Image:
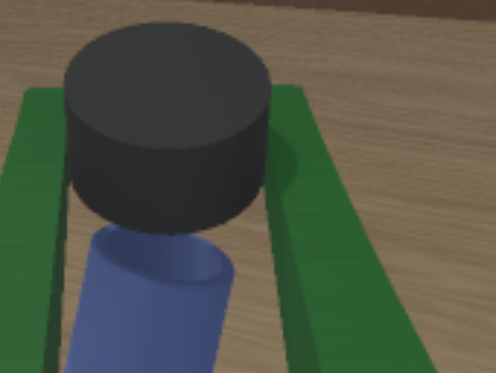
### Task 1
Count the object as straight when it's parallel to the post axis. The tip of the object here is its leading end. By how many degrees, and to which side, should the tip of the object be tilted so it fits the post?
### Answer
8° to the left
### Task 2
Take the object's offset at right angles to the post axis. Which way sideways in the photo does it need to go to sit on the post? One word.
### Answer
right
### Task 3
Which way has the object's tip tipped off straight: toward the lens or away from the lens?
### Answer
Away from the lens, by 24°.
